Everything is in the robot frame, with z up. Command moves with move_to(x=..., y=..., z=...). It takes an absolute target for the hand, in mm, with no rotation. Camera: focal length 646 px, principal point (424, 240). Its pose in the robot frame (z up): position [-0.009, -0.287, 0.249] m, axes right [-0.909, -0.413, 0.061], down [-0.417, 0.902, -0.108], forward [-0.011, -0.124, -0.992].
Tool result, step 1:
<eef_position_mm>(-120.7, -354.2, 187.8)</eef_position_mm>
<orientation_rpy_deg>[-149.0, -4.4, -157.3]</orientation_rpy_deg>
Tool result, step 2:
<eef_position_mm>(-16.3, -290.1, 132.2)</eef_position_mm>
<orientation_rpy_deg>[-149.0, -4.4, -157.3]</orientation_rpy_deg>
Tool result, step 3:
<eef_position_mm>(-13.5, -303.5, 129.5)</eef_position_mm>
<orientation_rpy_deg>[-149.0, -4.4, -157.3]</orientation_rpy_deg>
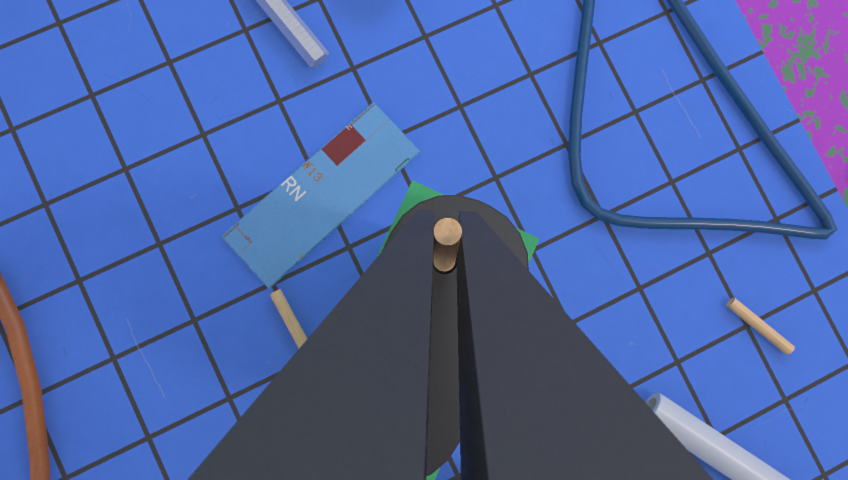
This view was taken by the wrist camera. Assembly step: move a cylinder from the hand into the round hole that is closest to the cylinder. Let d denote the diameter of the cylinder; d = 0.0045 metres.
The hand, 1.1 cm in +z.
move_to(x=-13.5, y=-303.5, z=140.5)
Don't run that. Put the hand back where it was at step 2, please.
move_to(x=-16.3, y=-290.1, z=132.2)
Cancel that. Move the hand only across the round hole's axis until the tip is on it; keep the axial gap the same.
move_to(x=-13.7, y=-303.6, z=129.5)
